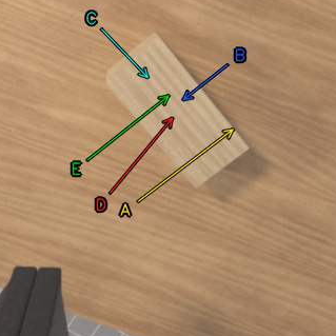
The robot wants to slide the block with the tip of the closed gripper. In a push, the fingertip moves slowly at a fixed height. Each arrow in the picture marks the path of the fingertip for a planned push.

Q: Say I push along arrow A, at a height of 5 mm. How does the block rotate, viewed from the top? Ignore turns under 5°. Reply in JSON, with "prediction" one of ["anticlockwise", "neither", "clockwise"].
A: {"prediction": "anticlockwise"}
